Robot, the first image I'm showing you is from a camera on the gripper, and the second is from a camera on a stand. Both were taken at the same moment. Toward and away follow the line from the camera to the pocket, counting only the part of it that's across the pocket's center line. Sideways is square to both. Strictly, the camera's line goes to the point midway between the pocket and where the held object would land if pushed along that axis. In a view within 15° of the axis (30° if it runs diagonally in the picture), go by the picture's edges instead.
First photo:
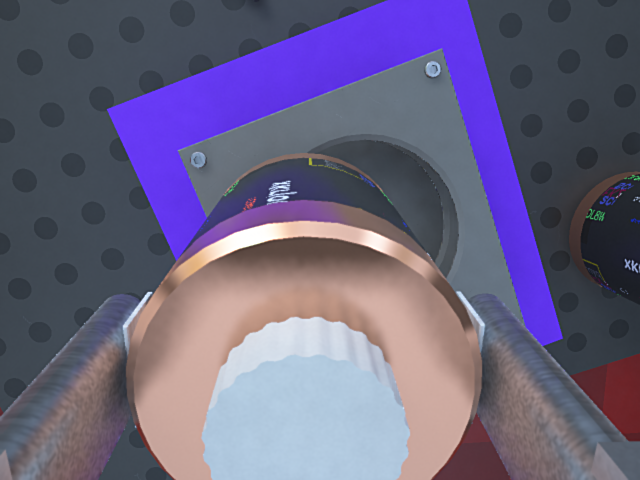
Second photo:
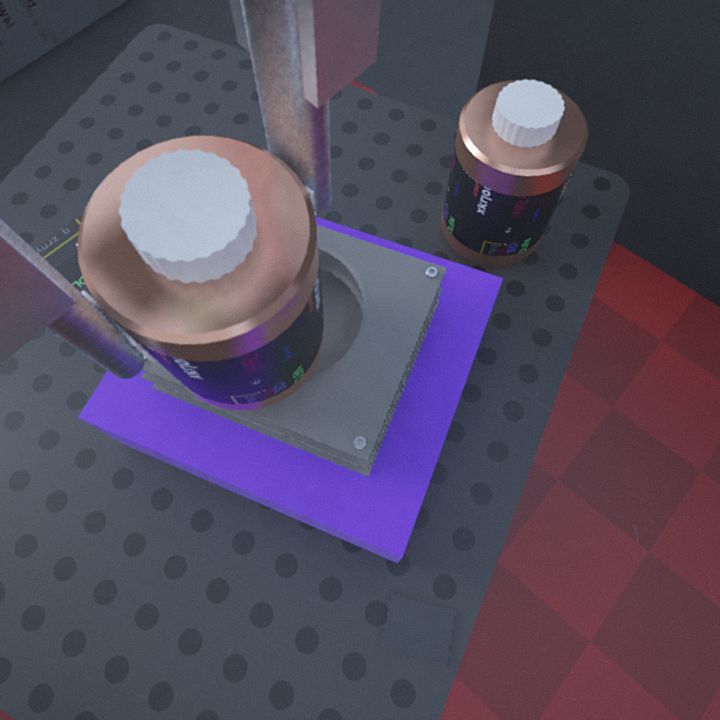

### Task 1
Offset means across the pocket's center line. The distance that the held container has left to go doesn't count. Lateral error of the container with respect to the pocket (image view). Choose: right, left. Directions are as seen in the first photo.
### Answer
Left

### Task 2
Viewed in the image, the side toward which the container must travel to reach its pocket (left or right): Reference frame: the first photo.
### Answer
Right

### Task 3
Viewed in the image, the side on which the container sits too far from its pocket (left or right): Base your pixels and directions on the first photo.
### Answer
Left

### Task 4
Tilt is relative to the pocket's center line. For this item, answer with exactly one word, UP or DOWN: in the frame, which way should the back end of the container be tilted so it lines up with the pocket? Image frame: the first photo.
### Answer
UP

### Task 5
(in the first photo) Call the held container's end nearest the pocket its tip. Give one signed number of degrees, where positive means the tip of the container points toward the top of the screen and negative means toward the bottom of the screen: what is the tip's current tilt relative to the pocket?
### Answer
6

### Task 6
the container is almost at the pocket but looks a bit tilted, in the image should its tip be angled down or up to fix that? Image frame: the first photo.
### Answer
its tip should be angled down.

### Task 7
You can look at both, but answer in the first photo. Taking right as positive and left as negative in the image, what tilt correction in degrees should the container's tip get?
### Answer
-2°

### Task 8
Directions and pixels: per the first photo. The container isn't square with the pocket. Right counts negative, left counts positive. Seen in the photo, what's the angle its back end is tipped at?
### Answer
2°

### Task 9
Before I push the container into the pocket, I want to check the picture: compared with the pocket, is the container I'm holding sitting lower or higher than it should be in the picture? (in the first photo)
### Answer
lower

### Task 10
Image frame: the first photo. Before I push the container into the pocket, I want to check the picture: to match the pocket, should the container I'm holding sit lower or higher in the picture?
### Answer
higher

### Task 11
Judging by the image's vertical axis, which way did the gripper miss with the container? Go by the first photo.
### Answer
Down
